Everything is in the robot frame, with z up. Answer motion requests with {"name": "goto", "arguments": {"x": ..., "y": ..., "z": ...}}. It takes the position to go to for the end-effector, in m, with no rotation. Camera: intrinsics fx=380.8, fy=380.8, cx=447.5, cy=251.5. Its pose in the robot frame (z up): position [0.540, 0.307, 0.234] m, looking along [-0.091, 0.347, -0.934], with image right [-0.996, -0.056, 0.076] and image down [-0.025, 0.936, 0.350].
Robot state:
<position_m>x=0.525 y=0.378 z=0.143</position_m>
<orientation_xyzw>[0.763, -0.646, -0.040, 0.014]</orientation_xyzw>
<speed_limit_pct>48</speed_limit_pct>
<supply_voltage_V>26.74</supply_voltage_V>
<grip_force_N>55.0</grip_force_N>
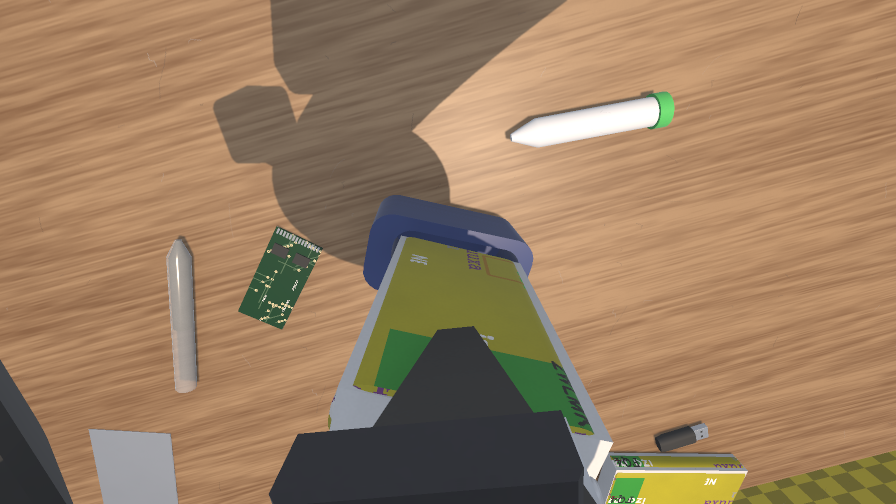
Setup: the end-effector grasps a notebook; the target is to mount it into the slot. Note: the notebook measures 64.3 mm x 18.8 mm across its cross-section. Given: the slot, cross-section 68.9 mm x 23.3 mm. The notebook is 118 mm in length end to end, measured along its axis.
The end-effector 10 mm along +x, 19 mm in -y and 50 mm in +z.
{"name": "goto", "arguments": {"x": 0.535, "y": 0.359, "z": 0.193}}
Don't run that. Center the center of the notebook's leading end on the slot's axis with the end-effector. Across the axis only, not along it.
{"name": "goto", "arguments": {"x": 0.525, "y": 0.378, "z": 0.143}}
